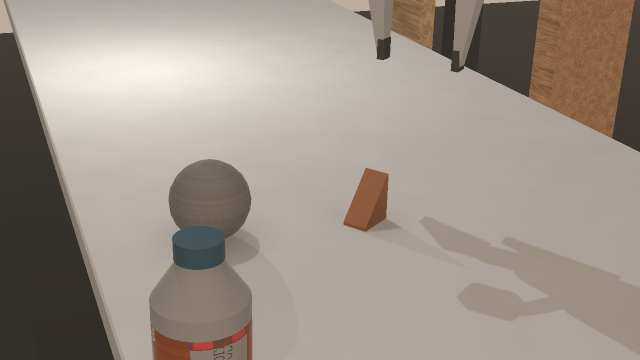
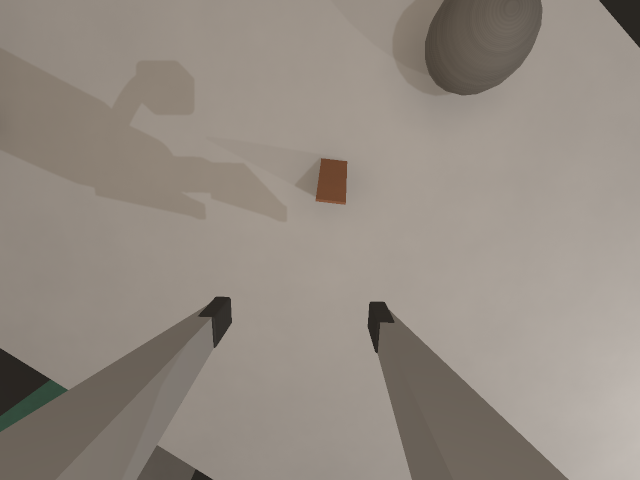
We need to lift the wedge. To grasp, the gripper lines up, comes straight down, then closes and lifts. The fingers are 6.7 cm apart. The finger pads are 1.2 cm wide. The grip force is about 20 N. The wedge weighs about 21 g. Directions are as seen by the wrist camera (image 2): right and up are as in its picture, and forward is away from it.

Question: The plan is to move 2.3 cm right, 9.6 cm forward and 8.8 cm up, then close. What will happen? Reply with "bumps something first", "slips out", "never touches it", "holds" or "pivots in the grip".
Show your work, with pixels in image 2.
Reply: Open fingertips: (296, 177) and (374, 179)
Their height above the table: 2.8 cm
Way in: clear.
The fingers overlap it by 0.5 cm from their tips.
Width at the pads: 2.4 cm
Once gripped, the pads press on it about 5° from head-on.
Weight: about 21 g
Center of mass: (331, 185), 0.3 cm horizontally from the middle of where it's gripped
The pads can hold that.
Answer: holds
